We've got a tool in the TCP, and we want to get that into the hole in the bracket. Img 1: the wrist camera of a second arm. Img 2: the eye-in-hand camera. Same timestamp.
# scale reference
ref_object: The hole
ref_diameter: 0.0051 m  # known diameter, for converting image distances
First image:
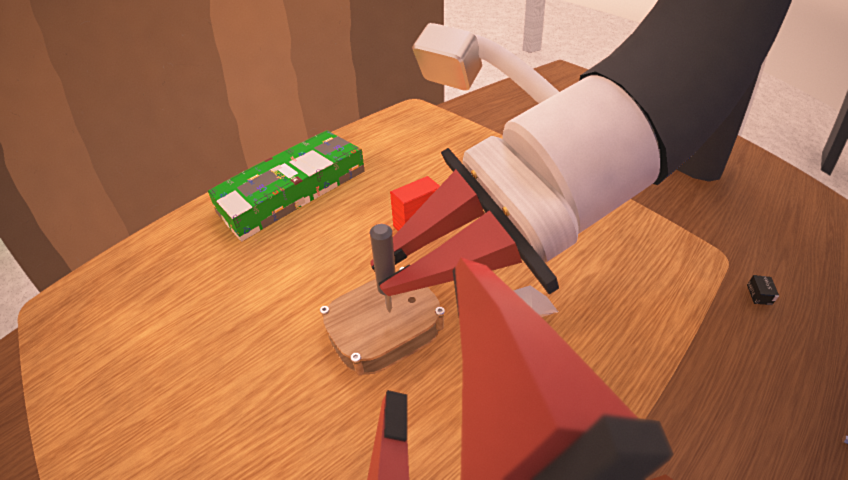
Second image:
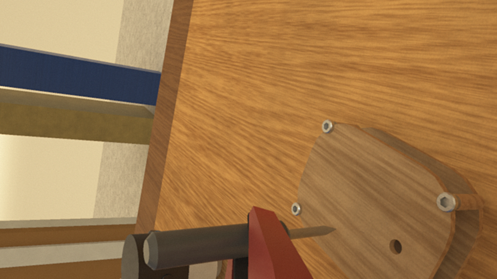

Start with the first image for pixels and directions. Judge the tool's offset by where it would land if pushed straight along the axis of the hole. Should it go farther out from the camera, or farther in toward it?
Farther out from the camera, 15 mm.

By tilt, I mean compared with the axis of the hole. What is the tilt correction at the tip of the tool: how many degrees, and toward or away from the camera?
4° toward the camera

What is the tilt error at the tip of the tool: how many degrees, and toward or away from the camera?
4° away from the camera
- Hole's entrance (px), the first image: (411, 299)
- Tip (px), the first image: (389, 312)
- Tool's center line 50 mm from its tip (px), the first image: (383, 257)
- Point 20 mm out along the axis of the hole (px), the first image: (410, 278)
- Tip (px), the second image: (335, 229)
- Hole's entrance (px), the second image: (395, 246)
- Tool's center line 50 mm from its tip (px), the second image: (213, 243)
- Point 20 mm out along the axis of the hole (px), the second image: (354, 251)
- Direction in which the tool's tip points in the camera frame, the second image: [0.88, 0.02, 0.48]
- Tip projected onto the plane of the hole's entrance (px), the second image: (351, 228)
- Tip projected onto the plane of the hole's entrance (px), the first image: (390, 320)
